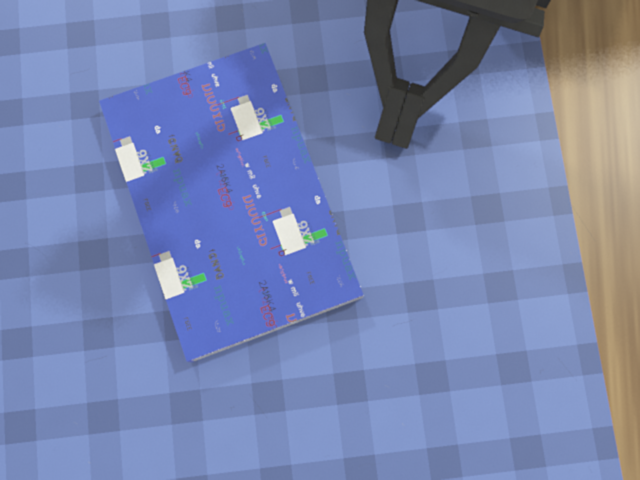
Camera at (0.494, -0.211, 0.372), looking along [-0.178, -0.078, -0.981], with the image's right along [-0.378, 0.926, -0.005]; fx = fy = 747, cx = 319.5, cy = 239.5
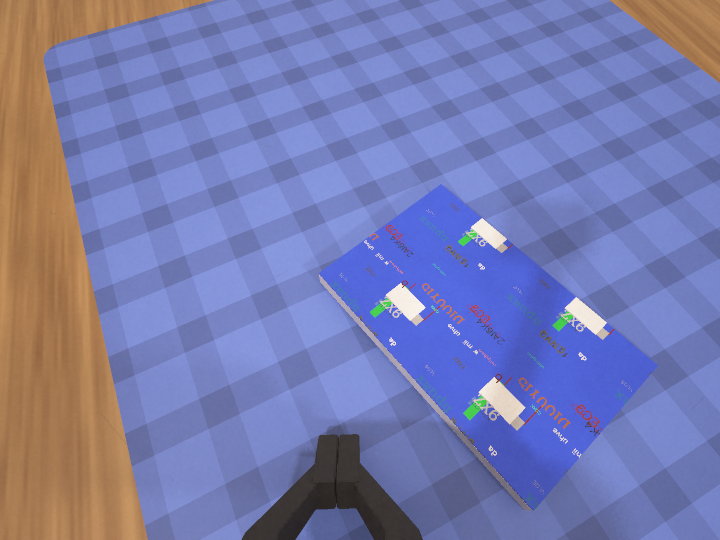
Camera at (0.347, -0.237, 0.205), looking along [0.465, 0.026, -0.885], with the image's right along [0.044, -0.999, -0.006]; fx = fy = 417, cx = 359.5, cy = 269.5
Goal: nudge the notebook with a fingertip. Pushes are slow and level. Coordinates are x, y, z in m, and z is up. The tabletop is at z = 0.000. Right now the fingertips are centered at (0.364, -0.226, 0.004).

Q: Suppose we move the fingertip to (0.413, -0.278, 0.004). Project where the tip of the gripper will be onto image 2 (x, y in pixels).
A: (450, 343)

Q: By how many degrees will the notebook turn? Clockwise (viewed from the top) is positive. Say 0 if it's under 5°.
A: 0

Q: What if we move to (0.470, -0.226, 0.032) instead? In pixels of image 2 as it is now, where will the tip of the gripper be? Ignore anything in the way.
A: (350, 212)

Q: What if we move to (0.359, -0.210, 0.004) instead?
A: (301, 454)
